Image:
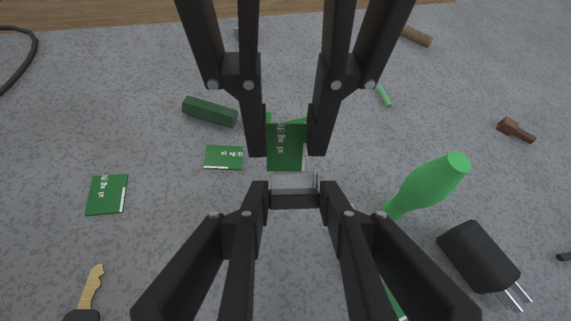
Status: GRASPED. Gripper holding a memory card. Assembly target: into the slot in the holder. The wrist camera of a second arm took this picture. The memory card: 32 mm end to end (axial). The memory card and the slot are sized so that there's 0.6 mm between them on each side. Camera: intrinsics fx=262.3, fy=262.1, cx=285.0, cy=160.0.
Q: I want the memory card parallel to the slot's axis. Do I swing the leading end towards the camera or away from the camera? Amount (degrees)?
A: 10.5° towards
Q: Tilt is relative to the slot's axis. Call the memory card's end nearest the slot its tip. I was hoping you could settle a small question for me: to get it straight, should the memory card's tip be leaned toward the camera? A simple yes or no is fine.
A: Yes
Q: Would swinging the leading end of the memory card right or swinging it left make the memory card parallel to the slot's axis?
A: Right
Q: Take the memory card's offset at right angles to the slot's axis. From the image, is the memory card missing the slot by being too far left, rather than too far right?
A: Yes
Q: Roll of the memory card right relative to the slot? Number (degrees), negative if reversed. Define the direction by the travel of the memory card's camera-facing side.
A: 0.0
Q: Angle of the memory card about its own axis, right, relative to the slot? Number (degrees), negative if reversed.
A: 0.0
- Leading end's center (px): [285, 170]
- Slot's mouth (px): [294, 171]
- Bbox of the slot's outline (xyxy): [274, 170, 313, 173]
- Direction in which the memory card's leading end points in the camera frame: [-0.03, 0.88, 0.48]
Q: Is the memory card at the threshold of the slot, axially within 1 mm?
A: Yes
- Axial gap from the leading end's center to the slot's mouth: 0.9 mm
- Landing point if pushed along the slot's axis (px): [285, 171]
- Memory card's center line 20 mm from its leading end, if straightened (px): [285, 140]
